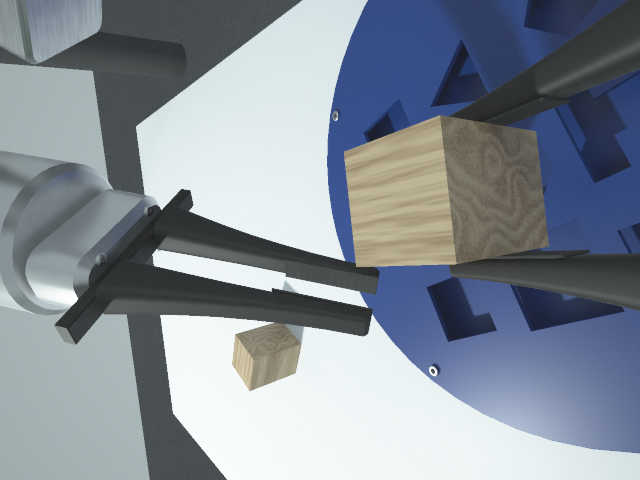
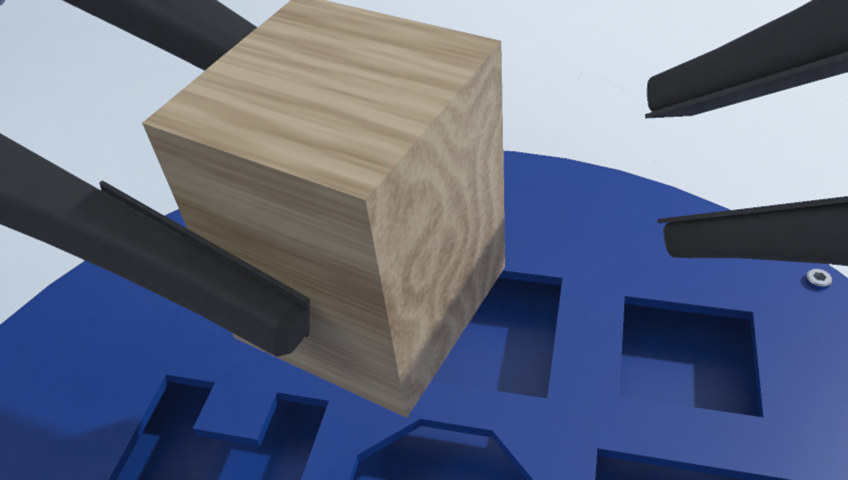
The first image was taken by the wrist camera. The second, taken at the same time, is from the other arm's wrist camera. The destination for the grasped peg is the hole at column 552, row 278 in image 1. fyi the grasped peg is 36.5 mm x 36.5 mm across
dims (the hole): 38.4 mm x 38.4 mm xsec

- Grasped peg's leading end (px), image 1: [488, 197]
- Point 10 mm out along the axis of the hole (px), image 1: [541, 283]
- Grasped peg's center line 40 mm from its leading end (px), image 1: [413, 200]
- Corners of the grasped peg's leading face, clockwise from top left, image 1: [439, 158], [536, 131], [549, 246], [450, 252]
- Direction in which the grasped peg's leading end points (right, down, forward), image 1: [0.80, -0.08, 0.60]
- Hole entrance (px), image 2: [478, 323]
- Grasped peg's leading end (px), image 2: [372, 301]
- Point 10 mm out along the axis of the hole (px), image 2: [478, 296]
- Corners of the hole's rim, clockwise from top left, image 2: [419, 260], [562, 277], [547, 398], [384, 373]
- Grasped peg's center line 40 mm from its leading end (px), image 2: [336, 130]
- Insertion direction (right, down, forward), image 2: [0.05, 0.71, 0.70]
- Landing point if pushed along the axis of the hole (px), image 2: [390, 432]
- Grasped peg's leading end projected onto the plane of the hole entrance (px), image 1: [547, 190]

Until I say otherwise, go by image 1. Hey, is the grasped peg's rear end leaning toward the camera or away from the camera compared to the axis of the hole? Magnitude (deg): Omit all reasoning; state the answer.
Toward, 1 degree

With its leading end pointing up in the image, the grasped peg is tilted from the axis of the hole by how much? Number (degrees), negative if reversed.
-3

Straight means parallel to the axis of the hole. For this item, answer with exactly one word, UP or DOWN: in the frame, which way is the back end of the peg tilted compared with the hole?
UP

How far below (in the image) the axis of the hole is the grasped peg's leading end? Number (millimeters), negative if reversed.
-36

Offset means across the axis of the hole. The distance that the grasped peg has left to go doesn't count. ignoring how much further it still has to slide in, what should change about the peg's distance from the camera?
make it farther

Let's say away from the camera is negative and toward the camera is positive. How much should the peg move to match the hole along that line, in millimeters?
-10 mm

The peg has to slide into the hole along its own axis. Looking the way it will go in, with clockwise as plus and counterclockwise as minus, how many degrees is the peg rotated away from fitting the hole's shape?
+18°

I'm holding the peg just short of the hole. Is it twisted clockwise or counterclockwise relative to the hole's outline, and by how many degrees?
Clockwise, 18 degrees.
